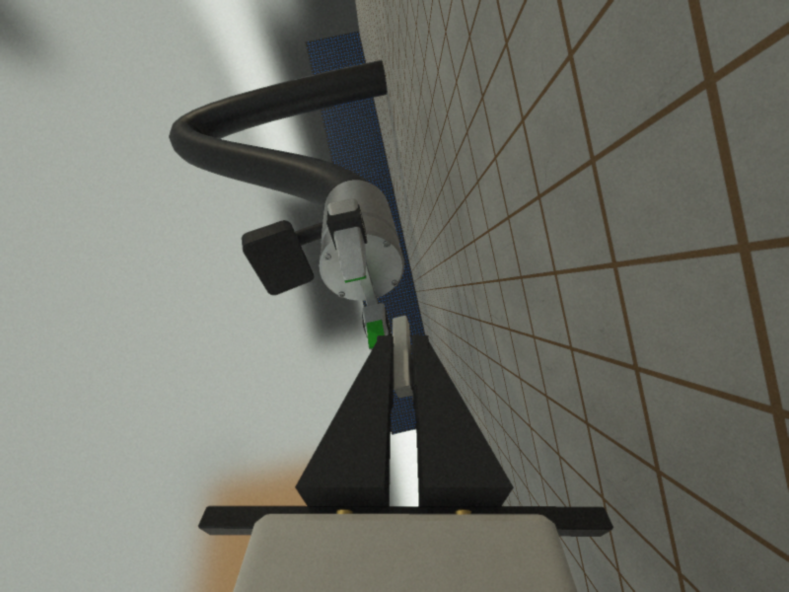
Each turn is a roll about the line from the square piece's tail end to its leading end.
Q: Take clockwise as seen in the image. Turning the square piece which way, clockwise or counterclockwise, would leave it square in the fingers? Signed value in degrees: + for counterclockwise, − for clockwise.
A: -16
